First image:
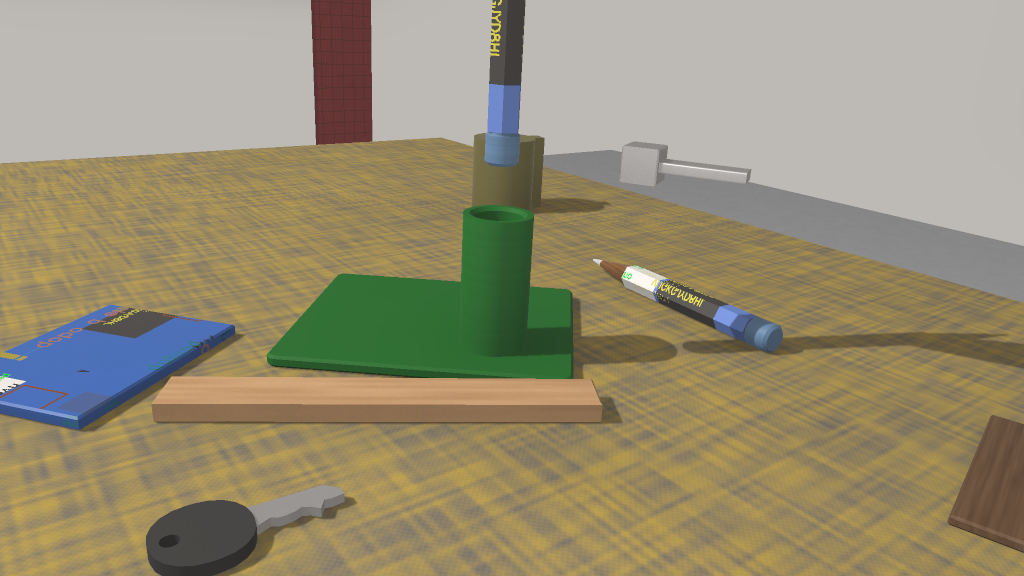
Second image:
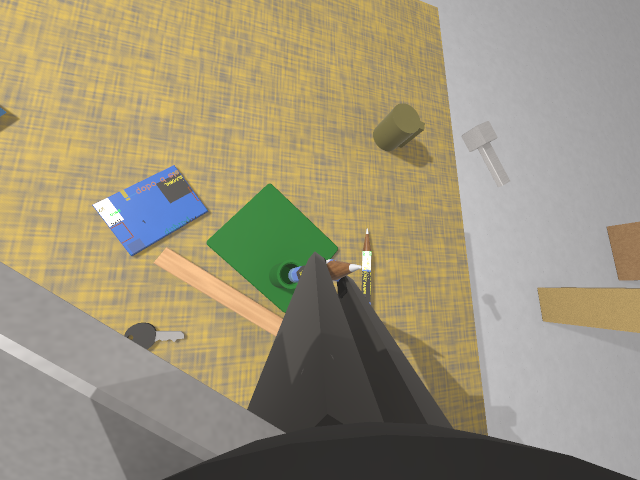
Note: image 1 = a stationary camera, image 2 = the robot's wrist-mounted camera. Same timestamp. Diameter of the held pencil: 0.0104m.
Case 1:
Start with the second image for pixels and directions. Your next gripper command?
It's lined up and straight, so slide it straight in.
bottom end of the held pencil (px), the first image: (501, 164)
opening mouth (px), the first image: (498, 213)
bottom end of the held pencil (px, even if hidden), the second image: (295, 275)
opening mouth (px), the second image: (291, 274)
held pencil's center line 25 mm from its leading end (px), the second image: (304, 274)
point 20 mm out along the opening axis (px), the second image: (297, 273)
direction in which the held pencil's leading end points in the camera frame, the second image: [-0.32, 0.19, 0.93]
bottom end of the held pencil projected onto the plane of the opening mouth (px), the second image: (290, 275)
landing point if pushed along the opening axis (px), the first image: (499, 214)
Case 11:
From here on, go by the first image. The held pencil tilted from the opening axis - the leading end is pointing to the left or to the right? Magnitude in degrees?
0°
